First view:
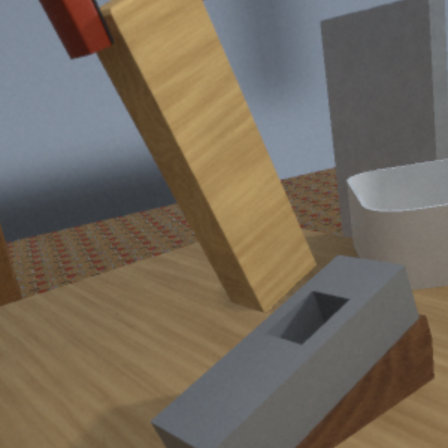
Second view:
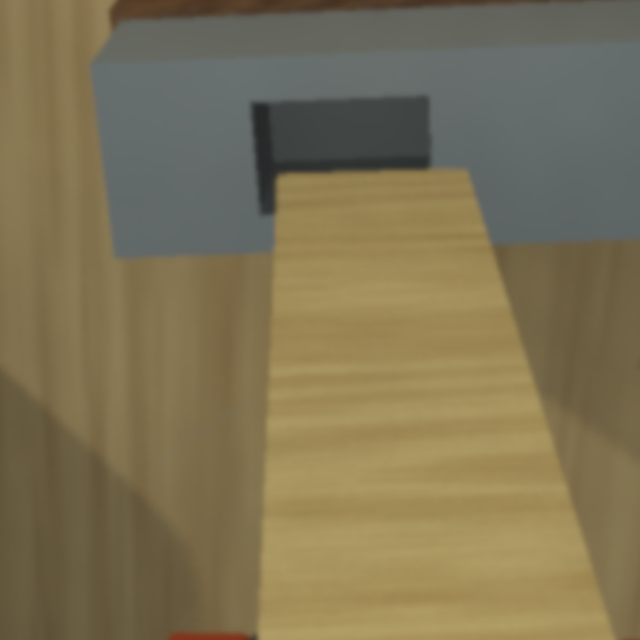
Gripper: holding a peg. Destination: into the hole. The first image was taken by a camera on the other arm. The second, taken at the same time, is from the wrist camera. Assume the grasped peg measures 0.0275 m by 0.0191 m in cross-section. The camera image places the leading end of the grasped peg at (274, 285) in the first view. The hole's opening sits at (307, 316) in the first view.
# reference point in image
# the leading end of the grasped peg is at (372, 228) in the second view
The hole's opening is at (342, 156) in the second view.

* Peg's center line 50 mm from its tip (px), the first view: (216, 166)
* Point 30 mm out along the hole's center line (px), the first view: (281, 248)
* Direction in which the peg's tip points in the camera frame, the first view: [0.40, 0.74, 0.53]
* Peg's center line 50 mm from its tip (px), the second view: (394, 402)
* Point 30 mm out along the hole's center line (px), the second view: (333, 235)
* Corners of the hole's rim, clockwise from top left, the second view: (250, 102), (428, 95), (433, 209), (260, 216)
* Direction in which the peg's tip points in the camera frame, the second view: [-0.05, -0.34, 0.94]
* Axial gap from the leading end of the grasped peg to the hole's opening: 16 mm
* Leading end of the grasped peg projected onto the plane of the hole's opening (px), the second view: (375, 186)
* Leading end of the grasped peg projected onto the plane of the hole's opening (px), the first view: (289, 321)
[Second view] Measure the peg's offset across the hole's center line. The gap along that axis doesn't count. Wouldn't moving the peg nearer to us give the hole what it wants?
Yes
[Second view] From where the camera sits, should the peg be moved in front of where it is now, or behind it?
in front
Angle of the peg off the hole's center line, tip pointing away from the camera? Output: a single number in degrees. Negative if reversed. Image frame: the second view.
+1
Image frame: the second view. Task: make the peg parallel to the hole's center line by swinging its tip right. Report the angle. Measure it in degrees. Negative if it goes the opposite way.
+4
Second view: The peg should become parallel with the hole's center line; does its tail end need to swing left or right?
Left
